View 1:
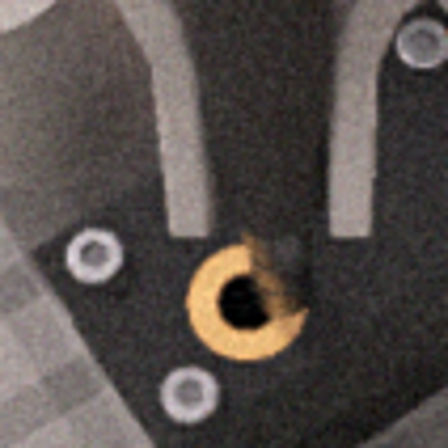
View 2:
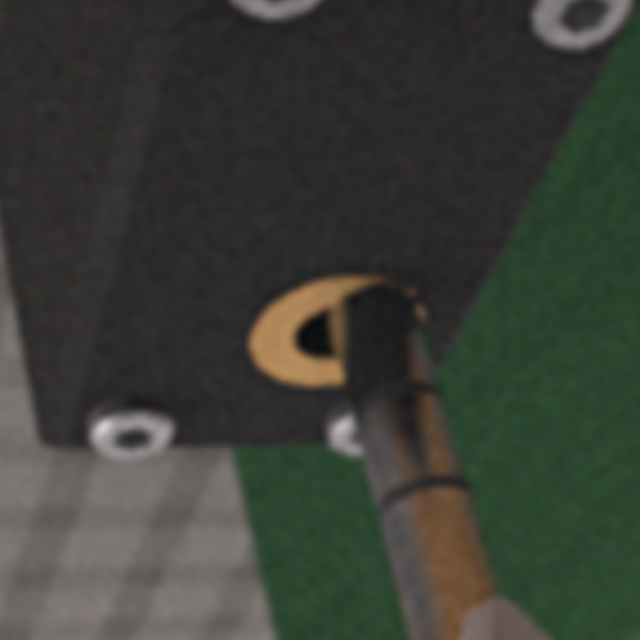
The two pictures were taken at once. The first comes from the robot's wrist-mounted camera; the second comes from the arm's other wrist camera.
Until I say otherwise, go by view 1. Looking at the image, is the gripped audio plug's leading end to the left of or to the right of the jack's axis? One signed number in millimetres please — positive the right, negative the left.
4
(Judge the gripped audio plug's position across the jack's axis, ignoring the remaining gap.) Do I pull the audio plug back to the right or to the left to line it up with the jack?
left
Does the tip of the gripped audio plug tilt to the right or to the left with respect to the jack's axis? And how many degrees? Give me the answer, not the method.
0°
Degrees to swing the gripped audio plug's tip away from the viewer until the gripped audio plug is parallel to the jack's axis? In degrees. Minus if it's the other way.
1
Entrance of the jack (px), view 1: (247, 302)
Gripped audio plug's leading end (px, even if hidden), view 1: (282, 291)
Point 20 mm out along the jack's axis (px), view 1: (236, 242)
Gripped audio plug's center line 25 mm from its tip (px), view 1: (275, 208)
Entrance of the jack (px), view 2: (337, 332)
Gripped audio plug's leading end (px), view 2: (369, 302)
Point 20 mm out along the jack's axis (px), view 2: (404, 573)
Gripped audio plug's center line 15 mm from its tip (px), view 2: (419, 482)
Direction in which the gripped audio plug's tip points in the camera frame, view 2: [-0.26, -0.88, 0.40]
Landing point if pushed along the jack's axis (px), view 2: (368, 300)
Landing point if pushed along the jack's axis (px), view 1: (282, 292)
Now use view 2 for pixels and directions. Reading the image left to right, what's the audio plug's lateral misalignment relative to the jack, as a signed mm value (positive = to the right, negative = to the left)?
+3 mm
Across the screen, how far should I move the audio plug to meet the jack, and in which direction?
3 mm to the left
